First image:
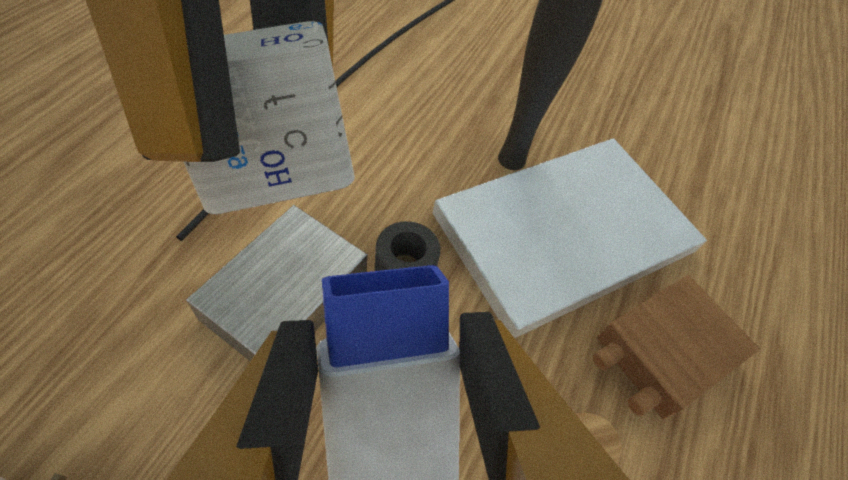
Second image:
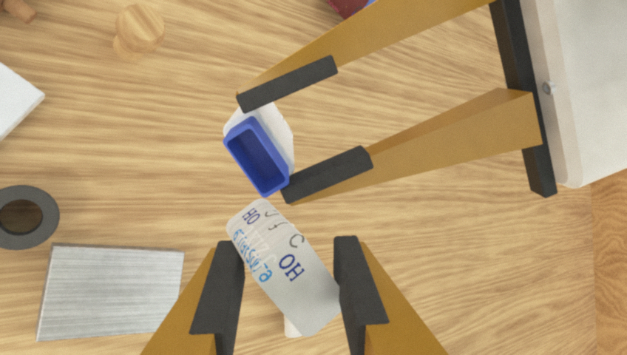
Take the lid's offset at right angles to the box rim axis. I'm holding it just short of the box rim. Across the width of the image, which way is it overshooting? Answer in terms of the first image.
To the left.
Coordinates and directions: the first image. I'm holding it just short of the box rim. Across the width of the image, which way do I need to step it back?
To the right.
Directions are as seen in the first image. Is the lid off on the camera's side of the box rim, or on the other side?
the other side
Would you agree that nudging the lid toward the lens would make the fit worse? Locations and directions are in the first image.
No
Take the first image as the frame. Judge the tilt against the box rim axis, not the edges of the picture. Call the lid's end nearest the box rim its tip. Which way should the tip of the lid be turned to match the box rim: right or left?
Left
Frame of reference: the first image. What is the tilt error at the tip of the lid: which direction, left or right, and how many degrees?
Right, 8°
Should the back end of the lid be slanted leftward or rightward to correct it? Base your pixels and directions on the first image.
It should be slanted rightward.
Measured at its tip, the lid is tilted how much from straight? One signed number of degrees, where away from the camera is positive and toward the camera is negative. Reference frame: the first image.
+20°
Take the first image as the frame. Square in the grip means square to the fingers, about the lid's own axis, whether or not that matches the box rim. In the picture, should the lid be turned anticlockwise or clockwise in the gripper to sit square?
clockwise
